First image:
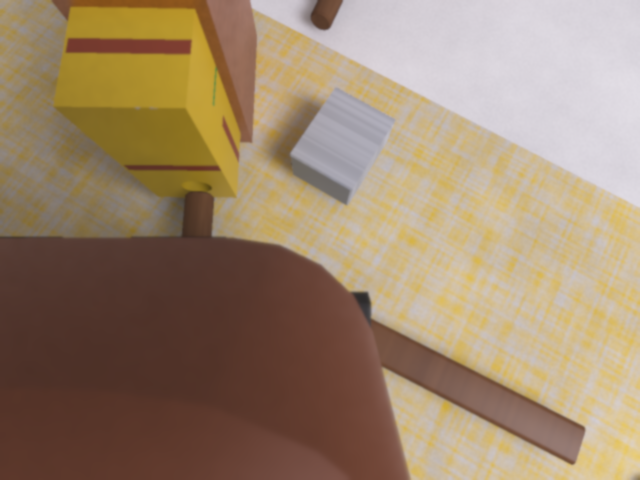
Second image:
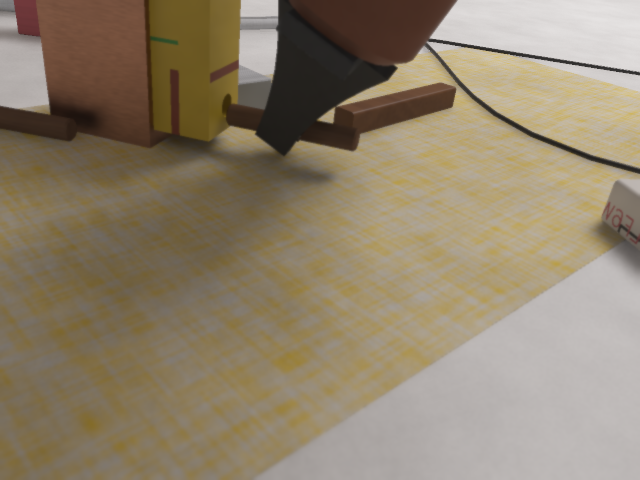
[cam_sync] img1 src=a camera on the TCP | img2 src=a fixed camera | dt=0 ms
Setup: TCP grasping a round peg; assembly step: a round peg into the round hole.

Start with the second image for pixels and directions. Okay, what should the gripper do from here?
Shift the round peg 3.1 mm up in the image and 1.2 mm closer to the camera. Then push it straight in.
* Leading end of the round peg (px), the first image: [200, 194]
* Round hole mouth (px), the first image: [196, 186]
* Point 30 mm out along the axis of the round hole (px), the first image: [188, 287]
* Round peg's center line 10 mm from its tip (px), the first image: [197, 226]
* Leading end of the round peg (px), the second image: [229, 114]
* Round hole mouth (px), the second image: [226, 105]
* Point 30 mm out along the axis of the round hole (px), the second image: [300, 120]
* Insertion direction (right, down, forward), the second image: [-0.95, -0.23, 0.22]
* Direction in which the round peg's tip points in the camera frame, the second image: [-0.95, -0.23, 0.22]
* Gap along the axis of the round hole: 1.4 mm
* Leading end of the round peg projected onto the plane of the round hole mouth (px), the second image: [226, 113]
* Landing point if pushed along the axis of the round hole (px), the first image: [200, 190]
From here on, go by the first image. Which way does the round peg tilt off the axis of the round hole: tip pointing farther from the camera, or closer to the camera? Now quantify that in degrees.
0°
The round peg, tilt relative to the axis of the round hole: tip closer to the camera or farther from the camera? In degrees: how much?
0°
